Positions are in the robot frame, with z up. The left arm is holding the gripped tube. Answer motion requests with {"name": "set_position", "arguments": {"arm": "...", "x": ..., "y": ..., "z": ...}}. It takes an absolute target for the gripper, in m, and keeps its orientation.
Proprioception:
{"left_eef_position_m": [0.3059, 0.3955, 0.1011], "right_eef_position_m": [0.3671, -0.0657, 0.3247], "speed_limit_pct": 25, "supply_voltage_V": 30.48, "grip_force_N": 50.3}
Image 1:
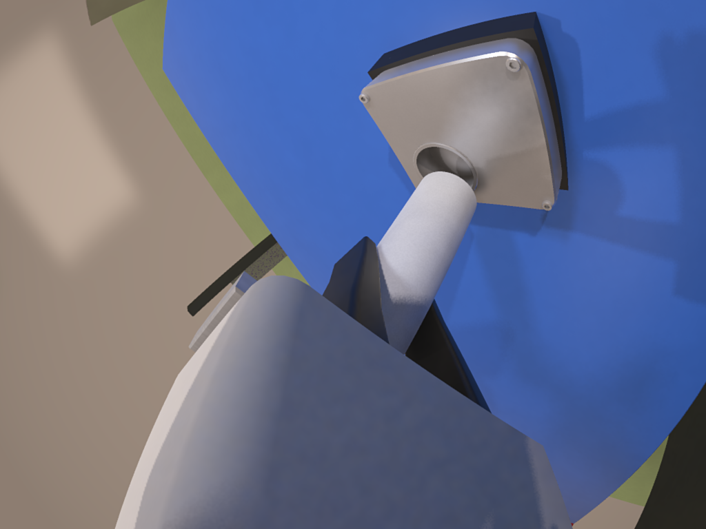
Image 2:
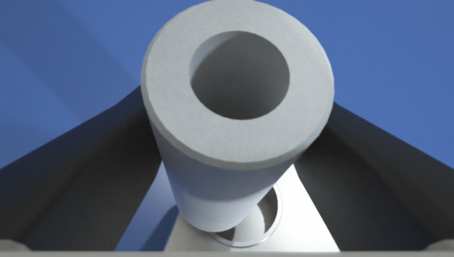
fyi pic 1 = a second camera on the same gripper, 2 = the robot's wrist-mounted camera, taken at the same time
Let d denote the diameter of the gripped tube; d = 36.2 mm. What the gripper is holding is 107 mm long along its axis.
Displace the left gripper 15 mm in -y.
{"name": "set_position", "arguments": {"arm": "left", "x": 0.3059, "y": 0.3805, "z": 0.1011}}
